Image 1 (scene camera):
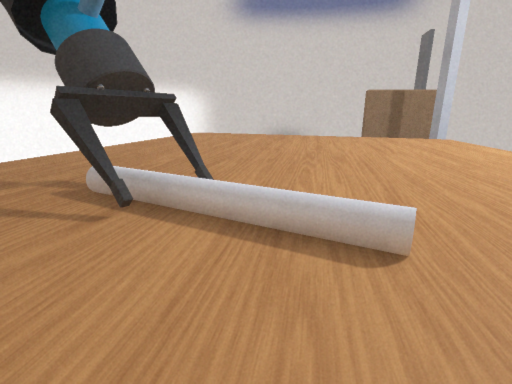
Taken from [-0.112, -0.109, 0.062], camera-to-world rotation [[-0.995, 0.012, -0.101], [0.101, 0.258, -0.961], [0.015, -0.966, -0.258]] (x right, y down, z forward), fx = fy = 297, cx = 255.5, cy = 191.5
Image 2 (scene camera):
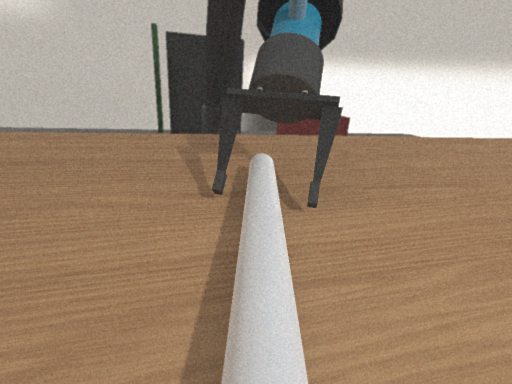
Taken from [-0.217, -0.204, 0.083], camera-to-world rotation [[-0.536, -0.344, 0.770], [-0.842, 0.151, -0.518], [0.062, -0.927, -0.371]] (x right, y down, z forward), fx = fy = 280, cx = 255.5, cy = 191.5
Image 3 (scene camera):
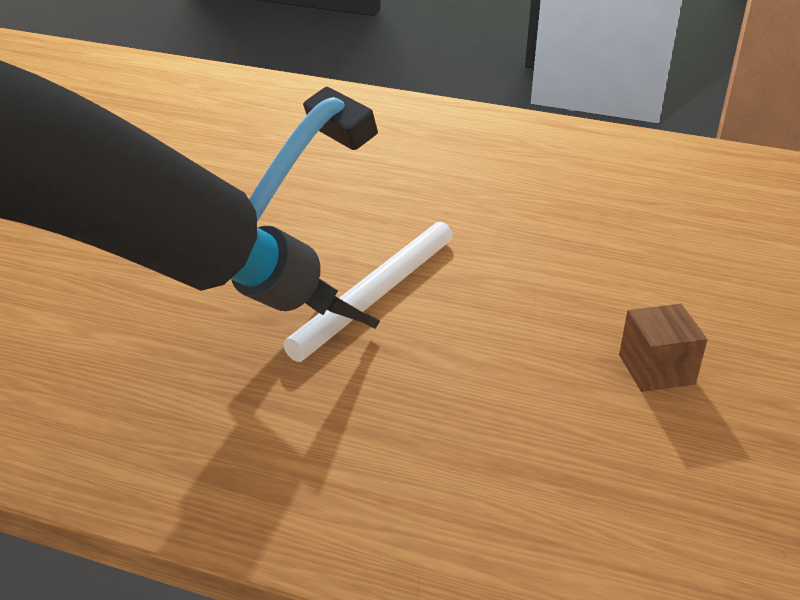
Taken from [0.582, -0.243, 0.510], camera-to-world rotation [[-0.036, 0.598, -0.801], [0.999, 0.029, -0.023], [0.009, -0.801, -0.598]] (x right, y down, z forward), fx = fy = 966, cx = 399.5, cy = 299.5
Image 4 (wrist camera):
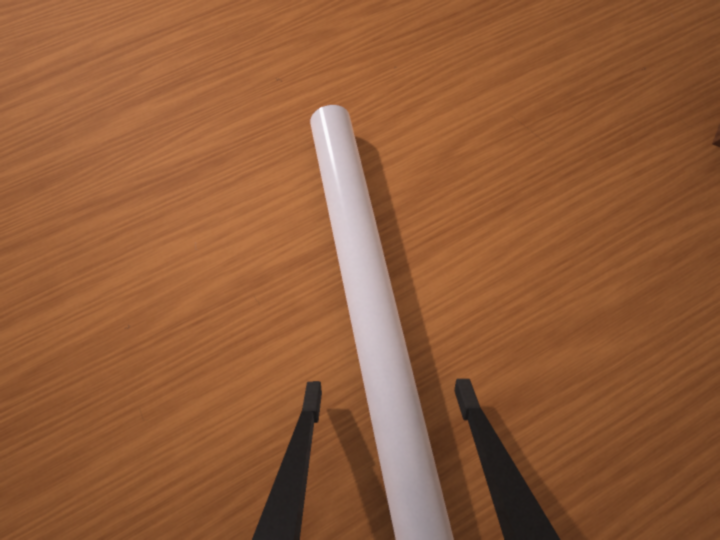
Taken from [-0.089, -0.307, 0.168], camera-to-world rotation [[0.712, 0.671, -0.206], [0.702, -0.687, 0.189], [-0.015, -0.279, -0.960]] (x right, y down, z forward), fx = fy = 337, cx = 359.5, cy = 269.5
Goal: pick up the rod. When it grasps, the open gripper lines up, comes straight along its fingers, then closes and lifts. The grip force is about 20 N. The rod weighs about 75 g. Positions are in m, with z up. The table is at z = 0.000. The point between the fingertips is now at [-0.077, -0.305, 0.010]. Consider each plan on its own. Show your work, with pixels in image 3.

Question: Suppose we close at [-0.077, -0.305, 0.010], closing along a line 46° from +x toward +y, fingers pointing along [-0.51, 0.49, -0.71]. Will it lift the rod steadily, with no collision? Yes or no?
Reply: Open fingertips: [327, 291] and [373, 321]
Their height above the table: 0.010 m
Way in: clear.
The fingers overlap it by 0.020 m from their tips.
Width at the pads: 0.023 m
Once gripped, the pads press on it about 10° from head-on.
Weight: about 75 g
Center of mass: [374, 286]
The pads can hold that.
Answer: Yes

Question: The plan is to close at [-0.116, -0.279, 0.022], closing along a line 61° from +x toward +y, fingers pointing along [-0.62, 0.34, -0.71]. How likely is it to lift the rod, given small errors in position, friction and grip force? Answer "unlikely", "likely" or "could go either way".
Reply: Open fingertips: [355, 259] and [412, 279]
Their height above the table: 0.022 m
Way in: clear.
The fingers overlap it by 0.003 m from their tips.
They meet a corner or a slope.
That's too steep for friction to hold.
Answer: unlikely

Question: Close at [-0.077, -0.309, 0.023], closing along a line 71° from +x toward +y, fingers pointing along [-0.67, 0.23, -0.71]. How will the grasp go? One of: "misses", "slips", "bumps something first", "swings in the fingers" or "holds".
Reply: Open fingertips: [313, 285] and [377, 301]
Their height above the table: 0.023 m
Way in: clear.
The fingers overlap it by 0.001 m from their tips.
They meet a corner or a slope.
That's too steep for friction to hold.
Answer: slips

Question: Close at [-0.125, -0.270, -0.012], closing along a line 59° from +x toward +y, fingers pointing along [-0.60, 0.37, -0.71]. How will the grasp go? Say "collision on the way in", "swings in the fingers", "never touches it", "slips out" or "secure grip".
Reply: Open fingertips: [366, 283] and [420, 304]
Their height above the table: -0.012 m
Way in: a finger hits the table at [415, 306].
Answer: collision on the way in

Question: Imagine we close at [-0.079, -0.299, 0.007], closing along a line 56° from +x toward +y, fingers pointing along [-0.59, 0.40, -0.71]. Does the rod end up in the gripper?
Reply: Open fingertips: [330, 294] and [384, 319]
Their height above the table: 0.007 m
Way in: clear.
The fingers overlap it by 0.023 m from their tips.
Width at the pads: 0.021 m
Once gripped, the pads press on it head-on.
Weight: about 75 g
Center of mass: [374, 286]
The pads can hold that.
Answer: Yes

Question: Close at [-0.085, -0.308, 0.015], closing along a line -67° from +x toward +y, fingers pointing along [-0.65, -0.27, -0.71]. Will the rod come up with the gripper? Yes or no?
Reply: Open fingertips: [314, 302] and [379, 288]
Their height above the table: 0.015 m
Way in: a finger hits the rod at [380, 284].
Answer: No

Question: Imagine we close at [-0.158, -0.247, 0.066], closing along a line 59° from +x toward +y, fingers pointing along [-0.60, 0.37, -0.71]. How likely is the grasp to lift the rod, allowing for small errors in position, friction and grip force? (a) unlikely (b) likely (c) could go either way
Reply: Open fingertips: [393, 193] and [449, 212]
Their height above the table: 0.066 m
Way in: clear.
Between the pads: nothing. They close 0.059 m short of it.
Answer: a

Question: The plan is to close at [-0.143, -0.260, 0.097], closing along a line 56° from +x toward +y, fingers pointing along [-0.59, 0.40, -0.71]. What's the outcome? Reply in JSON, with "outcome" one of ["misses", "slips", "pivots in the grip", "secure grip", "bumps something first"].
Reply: Open fingertips: [378, 169] and [434, 190]
Their height above the table: 0.097 m
Way in: clear.
Between the pads: nothing. They close 0.104 m to the side of it.
Answer: {"outcome": "misses"}
